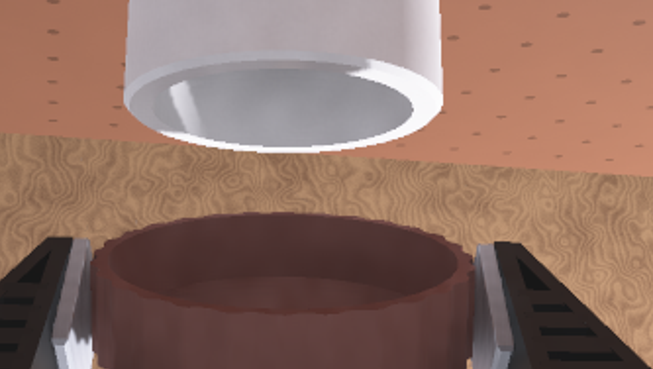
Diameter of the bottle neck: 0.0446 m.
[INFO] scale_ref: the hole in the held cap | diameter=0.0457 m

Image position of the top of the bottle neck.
(282, 112)

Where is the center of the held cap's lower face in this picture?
(282, 253)

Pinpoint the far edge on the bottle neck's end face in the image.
(282, 152)

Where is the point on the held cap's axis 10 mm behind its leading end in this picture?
(281, 326)

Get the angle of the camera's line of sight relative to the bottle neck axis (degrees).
73°

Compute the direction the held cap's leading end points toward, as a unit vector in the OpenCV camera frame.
[0.01, -0.99, -0.14]

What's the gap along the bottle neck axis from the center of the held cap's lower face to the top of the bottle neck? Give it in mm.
20.5 mm

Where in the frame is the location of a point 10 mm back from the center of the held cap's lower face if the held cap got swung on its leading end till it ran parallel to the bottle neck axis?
(281, 330)

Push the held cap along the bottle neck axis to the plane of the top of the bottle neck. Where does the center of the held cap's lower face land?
(283, 105)

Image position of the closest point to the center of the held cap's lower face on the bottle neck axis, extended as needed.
(280, 257)

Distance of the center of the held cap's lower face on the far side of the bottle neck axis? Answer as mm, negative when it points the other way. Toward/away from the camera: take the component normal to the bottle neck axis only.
-3.3

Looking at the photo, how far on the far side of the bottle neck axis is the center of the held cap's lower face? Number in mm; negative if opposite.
-3.3

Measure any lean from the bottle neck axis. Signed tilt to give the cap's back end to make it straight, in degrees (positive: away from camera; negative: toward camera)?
-25°

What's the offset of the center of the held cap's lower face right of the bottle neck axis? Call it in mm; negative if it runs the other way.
0.2
